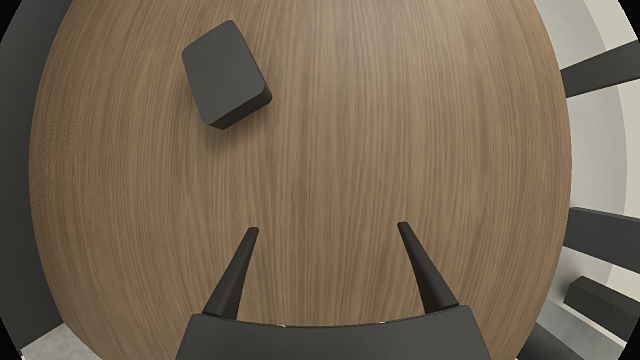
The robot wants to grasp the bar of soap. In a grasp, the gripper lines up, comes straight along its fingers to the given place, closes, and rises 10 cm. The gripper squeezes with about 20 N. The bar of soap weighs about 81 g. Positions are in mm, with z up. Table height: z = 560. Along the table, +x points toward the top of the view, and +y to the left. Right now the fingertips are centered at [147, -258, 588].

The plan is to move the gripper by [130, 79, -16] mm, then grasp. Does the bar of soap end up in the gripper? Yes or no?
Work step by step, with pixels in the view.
Open fingertips: [185, 68] and [283, 48]
Their height above the table: 12 mm
Way in: clear.
The fingers overlap it by 15 mm from their tips.
Width at the pads: 56 mm
Once gripped, the pads press on it about 15° from head-on.
Weight: about 81 g
Center of mass: [223, 72]
The pads can hold that.
Answer: Yes

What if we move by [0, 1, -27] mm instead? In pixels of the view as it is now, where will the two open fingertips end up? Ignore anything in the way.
[267, 220] and [384, 215]

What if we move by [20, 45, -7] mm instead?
[204, 196] and [328, 193]
